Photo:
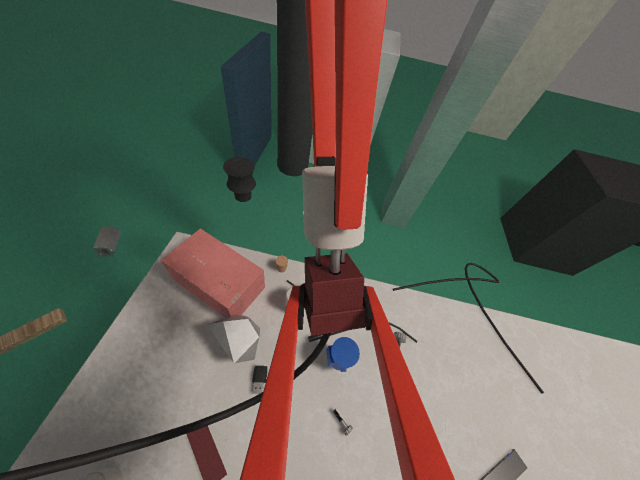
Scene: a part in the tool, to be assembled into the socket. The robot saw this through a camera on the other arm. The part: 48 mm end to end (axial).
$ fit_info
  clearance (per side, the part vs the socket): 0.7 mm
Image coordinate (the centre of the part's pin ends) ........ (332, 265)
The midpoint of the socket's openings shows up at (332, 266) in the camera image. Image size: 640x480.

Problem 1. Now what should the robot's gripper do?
It's lined up and straight, so guide it straight in.
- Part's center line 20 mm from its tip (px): (332, 229)
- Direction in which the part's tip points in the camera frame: [0.00, 0.92, 0.39]
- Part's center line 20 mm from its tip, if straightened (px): (332, 229)
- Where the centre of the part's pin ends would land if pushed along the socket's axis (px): (332, 266)
